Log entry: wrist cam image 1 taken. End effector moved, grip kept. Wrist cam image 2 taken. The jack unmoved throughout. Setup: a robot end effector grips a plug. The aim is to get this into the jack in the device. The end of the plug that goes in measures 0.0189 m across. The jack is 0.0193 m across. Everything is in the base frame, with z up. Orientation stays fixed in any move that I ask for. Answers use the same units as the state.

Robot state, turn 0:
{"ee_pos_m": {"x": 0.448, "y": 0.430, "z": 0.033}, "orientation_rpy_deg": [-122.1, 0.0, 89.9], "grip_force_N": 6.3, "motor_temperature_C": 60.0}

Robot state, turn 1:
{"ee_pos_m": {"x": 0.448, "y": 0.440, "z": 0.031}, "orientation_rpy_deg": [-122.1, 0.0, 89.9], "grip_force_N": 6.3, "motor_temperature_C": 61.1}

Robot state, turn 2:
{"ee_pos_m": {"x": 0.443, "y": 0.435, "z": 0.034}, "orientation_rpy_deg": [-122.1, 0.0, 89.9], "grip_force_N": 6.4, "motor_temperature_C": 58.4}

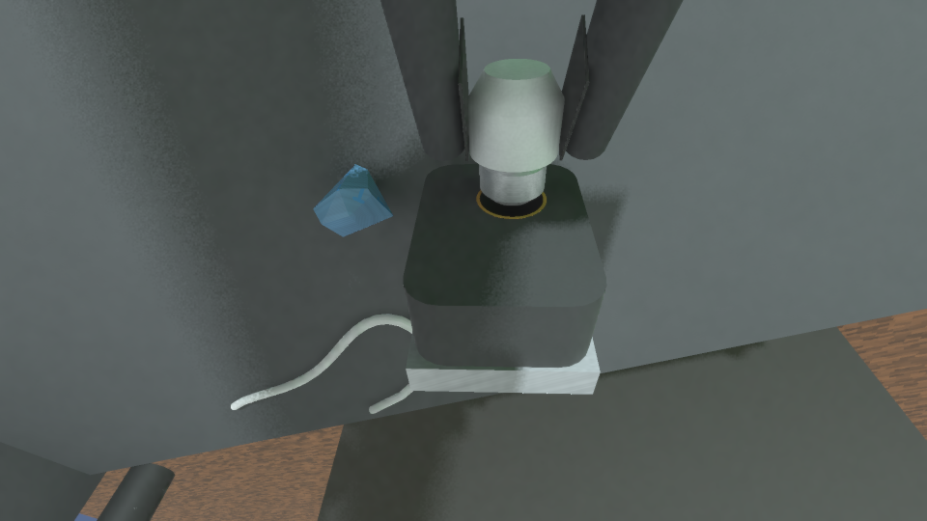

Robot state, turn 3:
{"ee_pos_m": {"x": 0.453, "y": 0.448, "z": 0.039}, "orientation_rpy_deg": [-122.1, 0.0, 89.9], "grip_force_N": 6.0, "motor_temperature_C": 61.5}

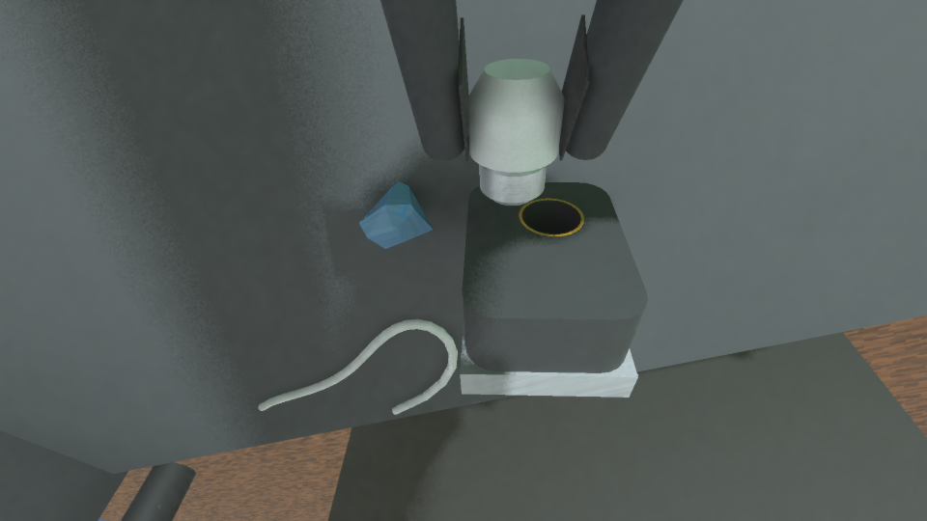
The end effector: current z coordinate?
0.039 m

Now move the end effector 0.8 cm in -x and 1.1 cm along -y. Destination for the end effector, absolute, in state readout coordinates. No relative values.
{"x": 0.445, "y": 0.437, "z": 0.039}
